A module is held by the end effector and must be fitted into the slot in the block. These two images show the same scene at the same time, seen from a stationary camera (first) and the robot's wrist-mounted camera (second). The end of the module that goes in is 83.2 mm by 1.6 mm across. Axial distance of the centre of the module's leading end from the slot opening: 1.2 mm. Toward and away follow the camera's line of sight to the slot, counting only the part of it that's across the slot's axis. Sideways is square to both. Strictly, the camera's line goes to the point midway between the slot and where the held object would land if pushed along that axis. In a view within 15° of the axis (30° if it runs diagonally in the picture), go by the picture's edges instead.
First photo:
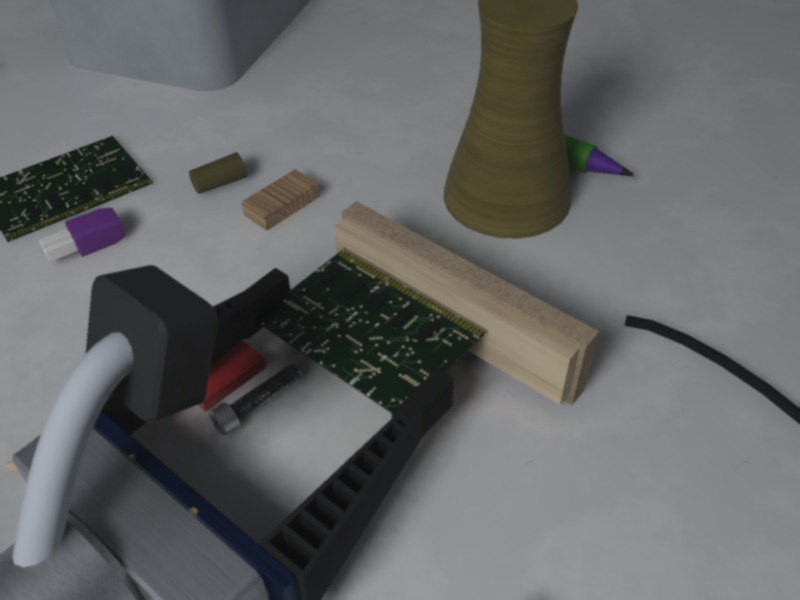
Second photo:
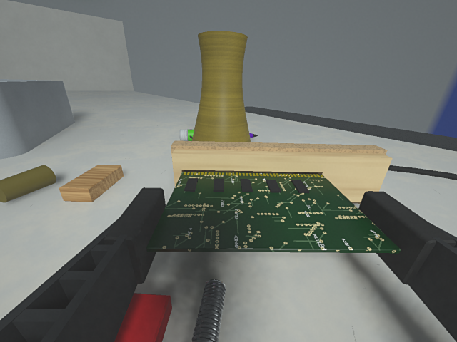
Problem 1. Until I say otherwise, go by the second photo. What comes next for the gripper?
It's lined up and straight, so slide it straight in.
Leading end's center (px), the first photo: (410, 289)
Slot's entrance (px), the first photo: (411, 288)
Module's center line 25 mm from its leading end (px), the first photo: (374, 321)
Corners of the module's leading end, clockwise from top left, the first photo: (345, 251), (481, 329), (481, 331), (345, 253)
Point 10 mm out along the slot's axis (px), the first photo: (397, 300)
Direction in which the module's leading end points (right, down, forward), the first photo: [0.64, -0.56, 0.53]
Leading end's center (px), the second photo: (252, 174)
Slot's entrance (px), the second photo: (252, 173)
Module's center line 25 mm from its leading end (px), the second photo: (259, 196)
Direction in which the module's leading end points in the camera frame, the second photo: [-0.02, -0.42, 0.91]
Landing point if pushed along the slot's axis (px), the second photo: (252, 173)
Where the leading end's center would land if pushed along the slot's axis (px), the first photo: (411, 288)
